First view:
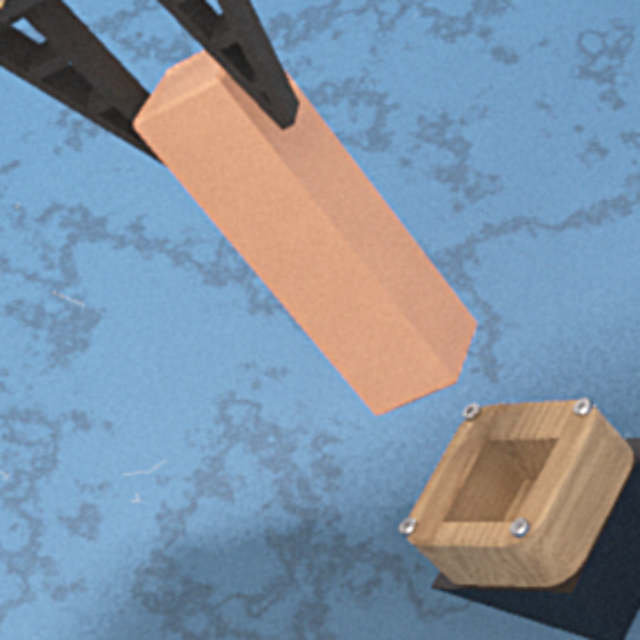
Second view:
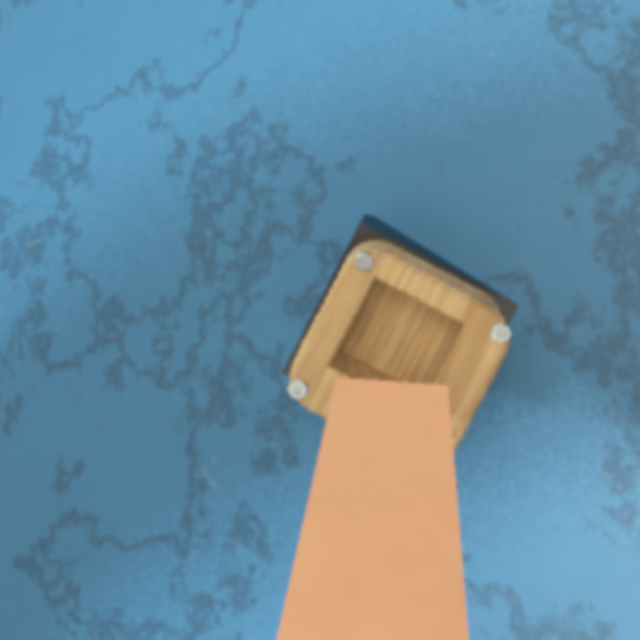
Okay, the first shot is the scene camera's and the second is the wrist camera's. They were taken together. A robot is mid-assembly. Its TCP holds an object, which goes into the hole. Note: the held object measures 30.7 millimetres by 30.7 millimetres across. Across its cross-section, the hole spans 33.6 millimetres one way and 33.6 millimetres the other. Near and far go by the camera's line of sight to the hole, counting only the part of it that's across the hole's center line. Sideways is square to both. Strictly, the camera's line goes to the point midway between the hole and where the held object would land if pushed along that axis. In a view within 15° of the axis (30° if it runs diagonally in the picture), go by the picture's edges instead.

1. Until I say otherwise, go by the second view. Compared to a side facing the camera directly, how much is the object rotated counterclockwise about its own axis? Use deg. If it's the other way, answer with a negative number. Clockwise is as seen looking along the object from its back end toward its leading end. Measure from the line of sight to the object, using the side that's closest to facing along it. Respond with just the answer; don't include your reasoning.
0

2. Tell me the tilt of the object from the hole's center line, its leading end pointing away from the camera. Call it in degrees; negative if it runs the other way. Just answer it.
-8

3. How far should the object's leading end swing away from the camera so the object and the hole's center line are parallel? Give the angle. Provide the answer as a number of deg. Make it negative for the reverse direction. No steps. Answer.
8

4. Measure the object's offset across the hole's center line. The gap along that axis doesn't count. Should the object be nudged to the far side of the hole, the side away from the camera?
No

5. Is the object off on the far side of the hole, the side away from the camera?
Yes

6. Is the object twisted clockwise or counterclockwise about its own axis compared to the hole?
Counterclockwise
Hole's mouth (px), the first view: [498, 478]
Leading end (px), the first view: [429, 371]
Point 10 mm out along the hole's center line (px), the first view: [479, 458]
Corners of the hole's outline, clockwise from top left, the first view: [484, 438], [558, 435], [513, 520], [440, 519]
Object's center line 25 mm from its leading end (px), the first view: [379, 309]
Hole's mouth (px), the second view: [396, 346]
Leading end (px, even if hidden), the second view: [388, 430]
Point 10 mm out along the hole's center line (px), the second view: [396, 355]
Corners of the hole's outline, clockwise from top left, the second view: [375, 278], [464, 324], [417, 413], [328, 367]
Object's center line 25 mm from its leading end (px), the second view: [384, 487]
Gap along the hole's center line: 39 mm
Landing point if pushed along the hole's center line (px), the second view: [391, 380]
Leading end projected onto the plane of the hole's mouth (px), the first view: [504, 451]
